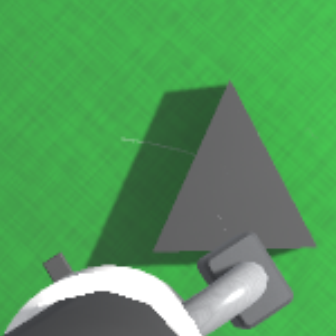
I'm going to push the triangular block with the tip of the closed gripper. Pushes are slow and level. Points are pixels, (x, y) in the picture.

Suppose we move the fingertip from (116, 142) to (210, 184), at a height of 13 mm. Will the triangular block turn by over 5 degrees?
No.

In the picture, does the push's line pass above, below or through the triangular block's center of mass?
Through it

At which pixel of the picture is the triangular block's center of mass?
(232, 192)

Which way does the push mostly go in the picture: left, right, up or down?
right
